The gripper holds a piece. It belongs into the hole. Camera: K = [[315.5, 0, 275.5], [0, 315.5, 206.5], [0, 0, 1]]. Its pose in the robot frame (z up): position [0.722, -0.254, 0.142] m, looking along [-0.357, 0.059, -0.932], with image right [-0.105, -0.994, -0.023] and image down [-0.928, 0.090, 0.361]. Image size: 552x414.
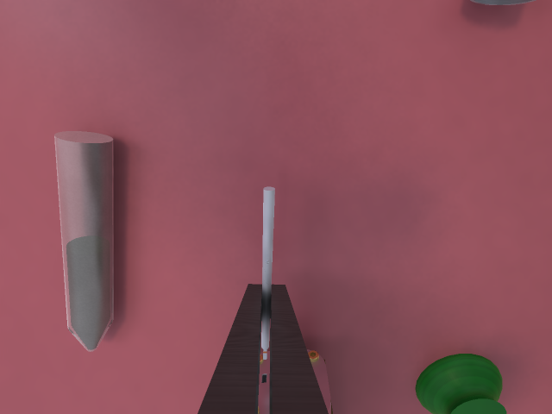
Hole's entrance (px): (264, 378)
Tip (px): (264, 356)
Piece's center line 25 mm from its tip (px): (266, 309)
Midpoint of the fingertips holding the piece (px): (266, 297)
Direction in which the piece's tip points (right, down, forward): [-0.03, 0.95, 0.31]
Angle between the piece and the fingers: 90.0 deg
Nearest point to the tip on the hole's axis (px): (261, 359)
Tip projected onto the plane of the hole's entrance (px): (267, 375)
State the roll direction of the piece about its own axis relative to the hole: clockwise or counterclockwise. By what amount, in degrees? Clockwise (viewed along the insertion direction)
Can't tell exactly from this view: somewhere between 12.0 deg clockwise and 21.0 deg counterclockwise. A closer look or another angle would help.
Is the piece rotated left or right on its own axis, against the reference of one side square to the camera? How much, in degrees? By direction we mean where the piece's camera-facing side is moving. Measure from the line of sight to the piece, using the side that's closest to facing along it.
Can't tell exactly from this view: somewhere between 7.0 deg left and 25.0 deg right. A closer look or another angle would help.
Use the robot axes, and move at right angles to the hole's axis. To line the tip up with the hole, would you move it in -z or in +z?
+z
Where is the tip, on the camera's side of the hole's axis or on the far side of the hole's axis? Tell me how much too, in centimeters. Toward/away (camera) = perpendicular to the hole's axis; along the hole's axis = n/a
Far side, 0.11 cm
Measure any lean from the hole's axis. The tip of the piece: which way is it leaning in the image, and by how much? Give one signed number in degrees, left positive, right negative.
8.0°
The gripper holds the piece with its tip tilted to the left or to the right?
The tip is tilted to the left.
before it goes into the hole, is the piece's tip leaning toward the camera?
yes
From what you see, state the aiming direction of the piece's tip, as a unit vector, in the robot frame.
[-0.99, 0.13, 0.06]
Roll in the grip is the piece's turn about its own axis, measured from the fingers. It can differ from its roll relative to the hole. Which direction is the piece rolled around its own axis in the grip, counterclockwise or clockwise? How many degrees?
Can't tell exactly from this view: somewhere between 20.0 deg clockwise and 12.0 deg counterclockwise. A closer look or another angle would help.
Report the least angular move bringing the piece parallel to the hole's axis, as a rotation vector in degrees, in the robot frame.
[0, -3, 8]
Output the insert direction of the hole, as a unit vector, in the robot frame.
[-1.00, 0.00, 0.00]
